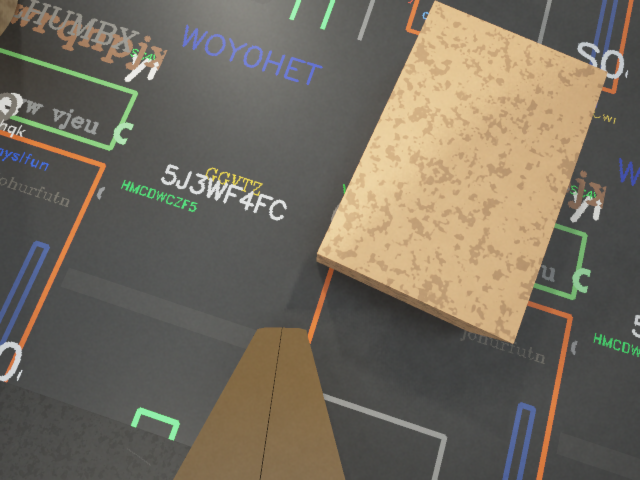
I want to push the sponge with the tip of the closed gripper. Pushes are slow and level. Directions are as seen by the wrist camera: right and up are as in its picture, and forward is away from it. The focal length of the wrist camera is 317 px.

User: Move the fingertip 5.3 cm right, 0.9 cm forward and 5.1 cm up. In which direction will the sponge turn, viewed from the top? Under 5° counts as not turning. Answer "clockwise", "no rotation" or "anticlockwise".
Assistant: no rotation
